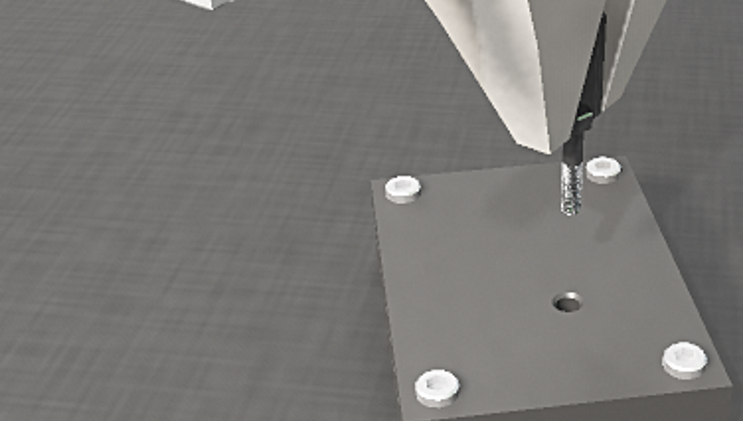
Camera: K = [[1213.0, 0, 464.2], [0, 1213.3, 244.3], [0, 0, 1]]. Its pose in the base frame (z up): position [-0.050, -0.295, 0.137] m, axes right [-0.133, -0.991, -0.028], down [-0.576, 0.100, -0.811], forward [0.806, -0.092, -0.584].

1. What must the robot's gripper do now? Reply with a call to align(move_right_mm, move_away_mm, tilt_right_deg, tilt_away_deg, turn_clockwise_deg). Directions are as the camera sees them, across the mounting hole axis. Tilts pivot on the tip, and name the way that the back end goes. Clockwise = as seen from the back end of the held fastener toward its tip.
align(0.0, 0.4, 0, 0, 0)

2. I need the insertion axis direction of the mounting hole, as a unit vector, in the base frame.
[0.00, 0.00, -1.00]

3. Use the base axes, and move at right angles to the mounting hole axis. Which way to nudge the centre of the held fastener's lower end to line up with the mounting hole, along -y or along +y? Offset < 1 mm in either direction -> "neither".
neither

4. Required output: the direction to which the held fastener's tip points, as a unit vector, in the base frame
[-0.01, 0.01, -1.00]
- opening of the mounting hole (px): (568, 301)
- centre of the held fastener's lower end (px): (570, 209)
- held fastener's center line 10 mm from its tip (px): (572, 151)
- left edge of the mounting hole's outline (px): (555, 301)
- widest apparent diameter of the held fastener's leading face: 20 px
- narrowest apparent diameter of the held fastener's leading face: 11 px
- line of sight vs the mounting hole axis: 52°
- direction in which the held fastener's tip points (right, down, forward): [0.02, 0.81, 0.58]
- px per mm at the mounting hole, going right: 6.4
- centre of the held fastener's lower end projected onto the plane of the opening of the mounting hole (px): (567, 303)
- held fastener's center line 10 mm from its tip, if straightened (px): (572, 152)
